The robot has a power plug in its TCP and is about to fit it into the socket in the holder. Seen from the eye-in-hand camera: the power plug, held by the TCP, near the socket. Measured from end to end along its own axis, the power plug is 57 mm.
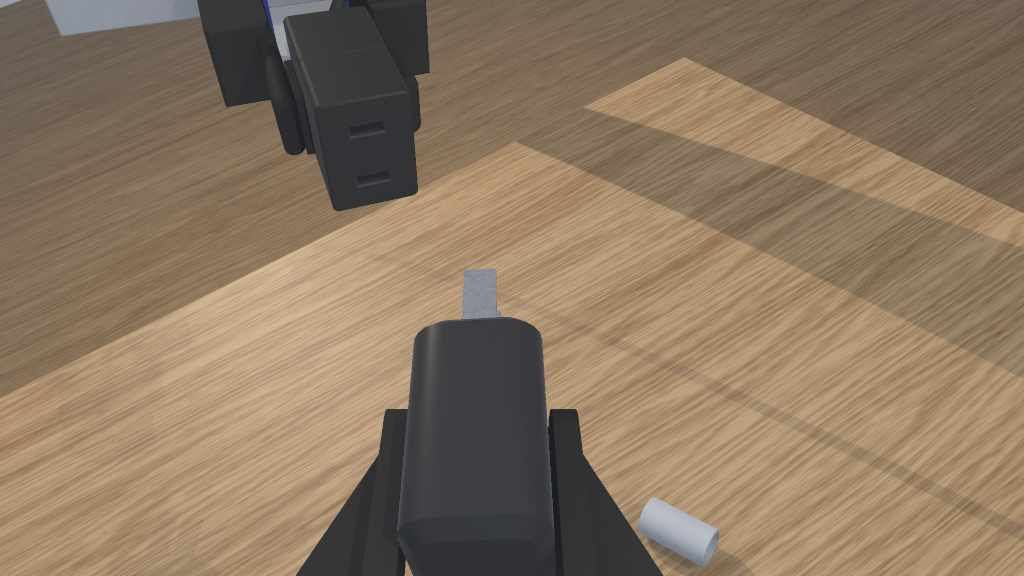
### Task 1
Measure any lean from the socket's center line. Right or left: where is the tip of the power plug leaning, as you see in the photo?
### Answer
right

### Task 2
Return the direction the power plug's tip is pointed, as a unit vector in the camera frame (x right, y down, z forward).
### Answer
[-0.02, -0.74, 0.68]

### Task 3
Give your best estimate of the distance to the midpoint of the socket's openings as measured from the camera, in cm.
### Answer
15.7 cm

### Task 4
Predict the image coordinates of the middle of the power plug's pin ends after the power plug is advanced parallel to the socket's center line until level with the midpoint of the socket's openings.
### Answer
[436, 195]

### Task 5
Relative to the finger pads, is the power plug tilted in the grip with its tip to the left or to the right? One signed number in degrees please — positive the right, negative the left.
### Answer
0

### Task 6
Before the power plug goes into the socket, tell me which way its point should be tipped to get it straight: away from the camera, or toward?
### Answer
Toward

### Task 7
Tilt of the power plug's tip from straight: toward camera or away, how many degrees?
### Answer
Away, 5°

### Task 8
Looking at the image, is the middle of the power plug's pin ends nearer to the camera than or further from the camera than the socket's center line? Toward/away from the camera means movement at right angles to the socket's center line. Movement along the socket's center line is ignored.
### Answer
Further

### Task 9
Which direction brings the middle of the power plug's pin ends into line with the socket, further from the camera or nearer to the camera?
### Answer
Nearer

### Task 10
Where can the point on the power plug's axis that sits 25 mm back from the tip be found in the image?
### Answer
[482, 395]

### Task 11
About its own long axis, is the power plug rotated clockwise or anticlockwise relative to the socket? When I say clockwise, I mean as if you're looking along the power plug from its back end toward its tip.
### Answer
Anticlockwise

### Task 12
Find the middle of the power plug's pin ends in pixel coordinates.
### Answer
[483, 292]

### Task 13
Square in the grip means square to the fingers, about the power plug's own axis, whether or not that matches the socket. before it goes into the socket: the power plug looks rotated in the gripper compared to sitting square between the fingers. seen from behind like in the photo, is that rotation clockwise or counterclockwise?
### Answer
counterclockwise

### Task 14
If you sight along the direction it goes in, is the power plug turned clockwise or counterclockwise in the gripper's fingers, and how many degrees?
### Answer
Counterclockwise, 6 degrees

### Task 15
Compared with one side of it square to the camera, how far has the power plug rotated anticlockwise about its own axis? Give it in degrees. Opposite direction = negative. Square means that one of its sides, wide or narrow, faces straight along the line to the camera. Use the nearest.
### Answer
+6

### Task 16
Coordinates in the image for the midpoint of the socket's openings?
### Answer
[370, 155]
